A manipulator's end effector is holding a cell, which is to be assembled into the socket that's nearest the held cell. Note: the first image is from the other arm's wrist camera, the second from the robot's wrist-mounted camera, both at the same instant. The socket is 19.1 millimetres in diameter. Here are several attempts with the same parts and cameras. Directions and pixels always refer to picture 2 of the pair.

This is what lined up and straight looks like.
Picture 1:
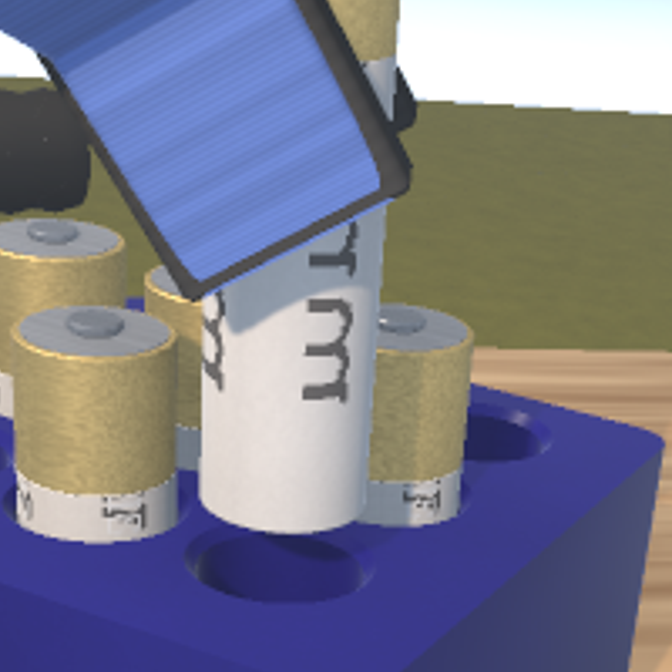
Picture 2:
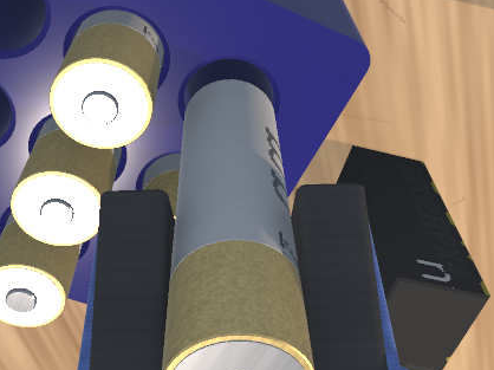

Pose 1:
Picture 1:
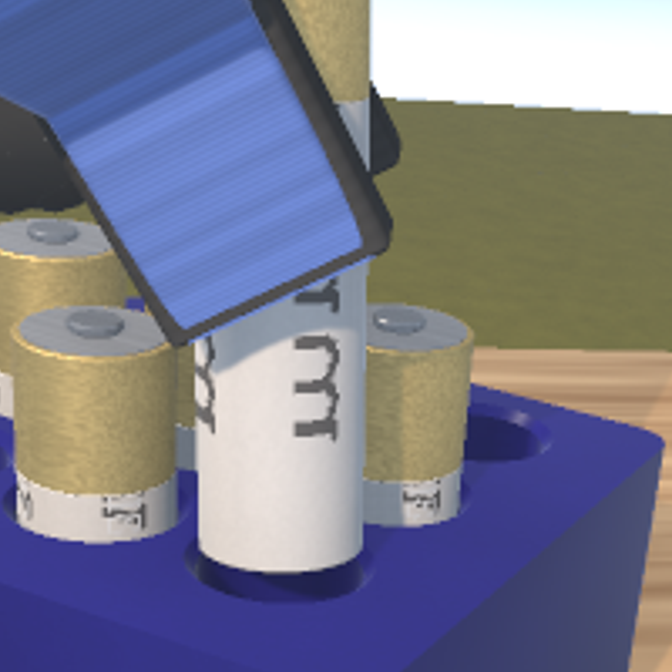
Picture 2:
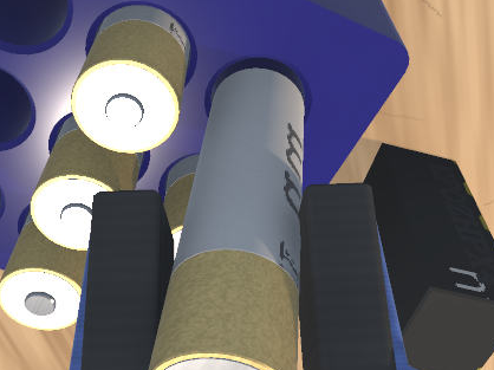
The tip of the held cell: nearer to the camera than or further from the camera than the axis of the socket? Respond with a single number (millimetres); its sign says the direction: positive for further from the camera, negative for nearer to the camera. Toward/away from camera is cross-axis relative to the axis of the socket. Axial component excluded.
0.0
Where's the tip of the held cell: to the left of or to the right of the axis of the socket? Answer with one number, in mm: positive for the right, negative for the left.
0.0
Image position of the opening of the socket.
x=257, y=103
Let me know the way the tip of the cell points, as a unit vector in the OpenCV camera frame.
[0.11, -0.58, 0.81]

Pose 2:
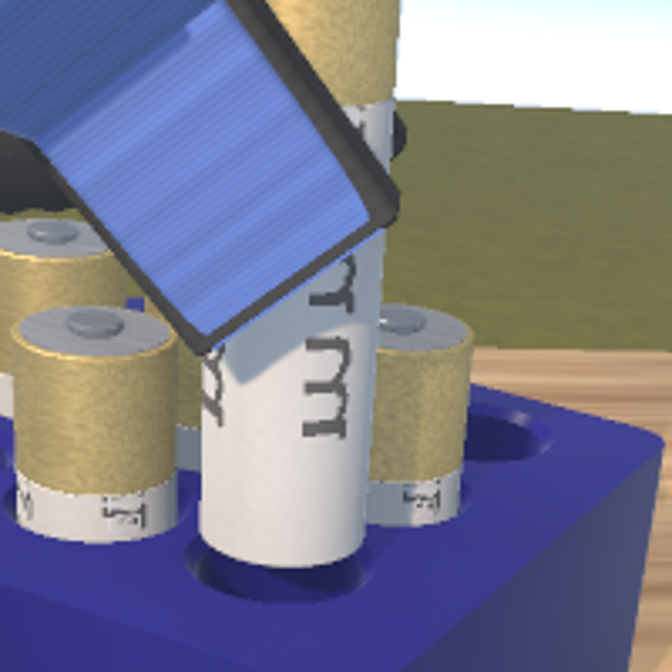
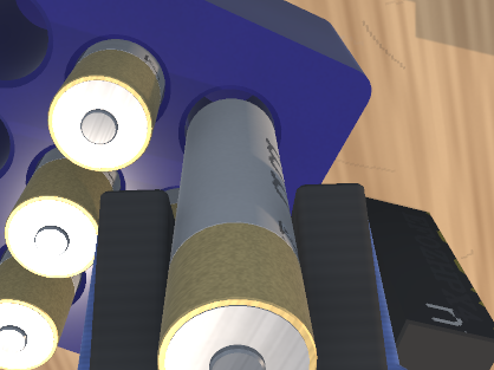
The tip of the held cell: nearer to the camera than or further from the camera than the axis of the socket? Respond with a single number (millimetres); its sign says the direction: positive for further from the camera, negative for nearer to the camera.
-0.1
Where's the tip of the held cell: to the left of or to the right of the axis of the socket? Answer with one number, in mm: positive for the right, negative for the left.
+0.2
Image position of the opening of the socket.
x=229, y=134
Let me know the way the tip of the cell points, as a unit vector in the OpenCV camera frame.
[0.00, -0.39, 0.92]

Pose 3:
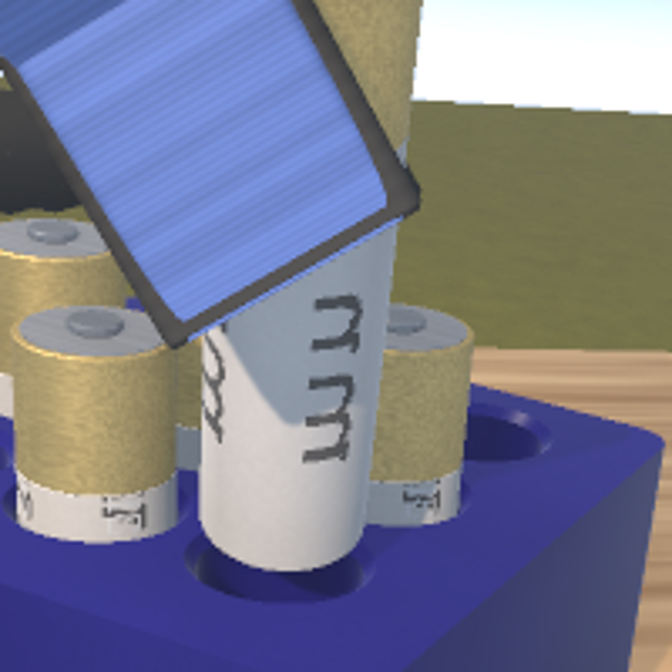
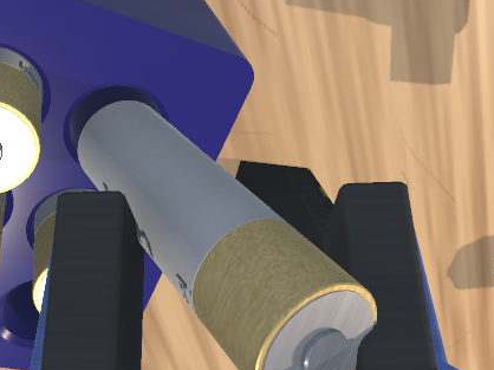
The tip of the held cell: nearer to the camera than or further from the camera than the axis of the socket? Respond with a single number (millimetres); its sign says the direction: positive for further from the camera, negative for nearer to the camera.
0.0
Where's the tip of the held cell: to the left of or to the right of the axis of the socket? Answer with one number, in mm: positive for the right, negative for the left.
+0.4
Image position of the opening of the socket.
x=117, y=131
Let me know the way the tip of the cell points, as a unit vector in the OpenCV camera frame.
[-0.49, -0.38, 0.78]

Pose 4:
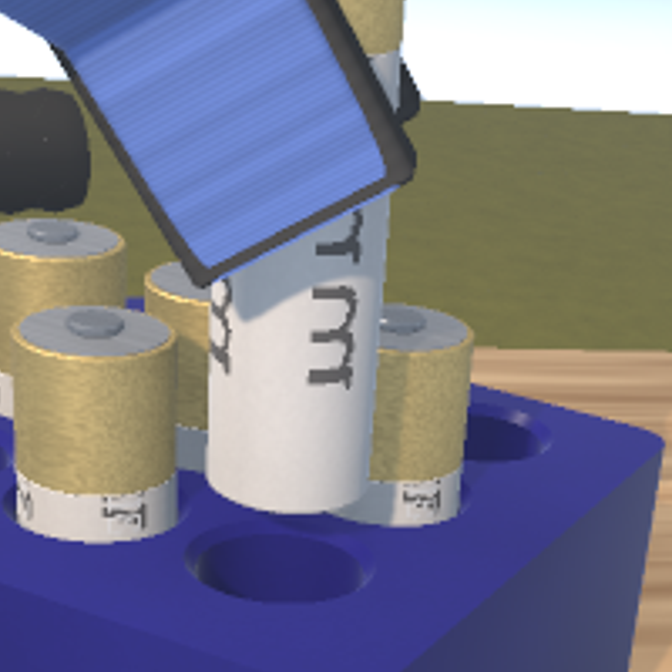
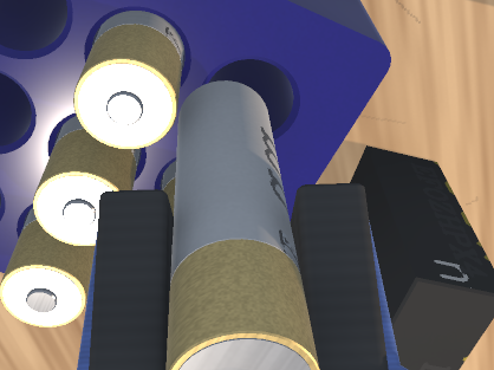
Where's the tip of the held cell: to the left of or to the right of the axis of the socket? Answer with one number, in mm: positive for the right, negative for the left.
-5.5
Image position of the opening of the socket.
x=249, y=103
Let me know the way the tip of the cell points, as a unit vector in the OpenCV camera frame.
[-0.04, -0.51, 0.86]

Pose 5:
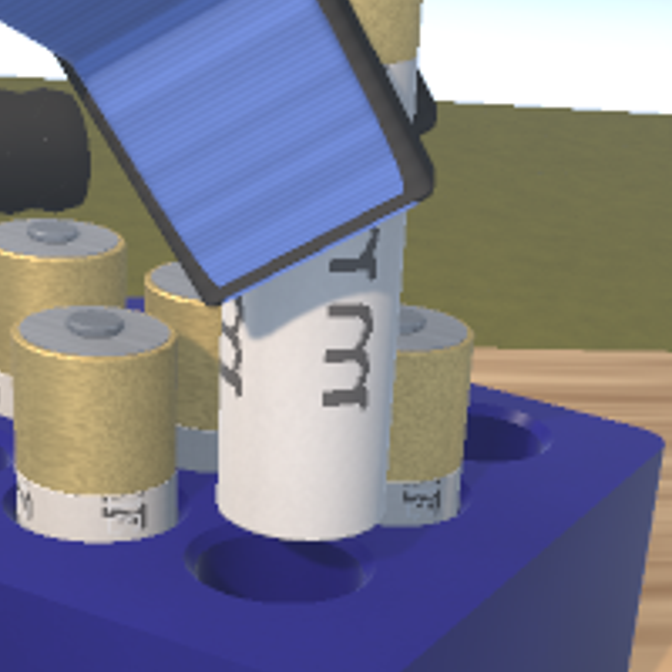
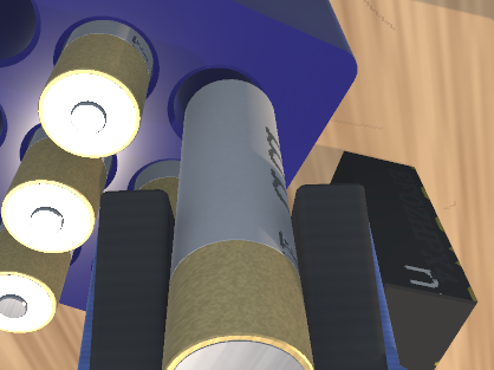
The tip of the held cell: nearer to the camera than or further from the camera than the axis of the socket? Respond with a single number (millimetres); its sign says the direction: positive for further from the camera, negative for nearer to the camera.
-2.2
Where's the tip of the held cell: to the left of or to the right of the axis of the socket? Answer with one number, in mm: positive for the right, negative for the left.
+2.4
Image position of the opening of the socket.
x=218, y=110
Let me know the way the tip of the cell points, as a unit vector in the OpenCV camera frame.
[-0.01, -0.51, 0.86]
